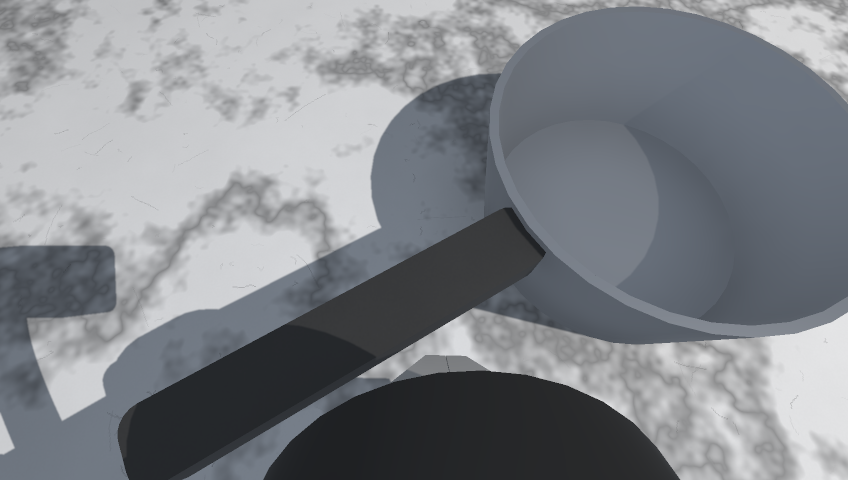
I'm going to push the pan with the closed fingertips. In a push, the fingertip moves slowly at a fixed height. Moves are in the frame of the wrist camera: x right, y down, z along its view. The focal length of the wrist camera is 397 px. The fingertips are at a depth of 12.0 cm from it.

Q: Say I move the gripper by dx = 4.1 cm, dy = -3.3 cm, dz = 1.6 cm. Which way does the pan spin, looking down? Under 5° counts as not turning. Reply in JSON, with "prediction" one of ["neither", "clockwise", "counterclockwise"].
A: {"prediction": "neither"}

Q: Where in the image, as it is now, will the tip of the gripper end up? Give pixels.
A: (563, 252)

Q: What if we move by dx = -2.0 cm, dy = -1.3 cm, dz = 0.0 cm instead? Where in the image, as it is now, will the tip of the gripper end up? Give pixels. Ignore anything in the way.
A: (377, 319)

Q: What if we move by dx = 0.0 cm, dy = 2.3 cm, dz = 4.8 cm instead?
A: (439, 381)

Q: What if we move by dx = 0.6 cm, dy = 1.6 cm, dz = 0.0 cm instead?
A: (466, 413)

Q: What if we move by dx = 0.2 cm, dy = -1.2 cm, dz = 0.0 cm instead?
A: (450, 321)

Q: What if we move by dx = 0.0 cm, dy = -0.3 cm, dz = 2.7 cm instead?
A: (441, 331)
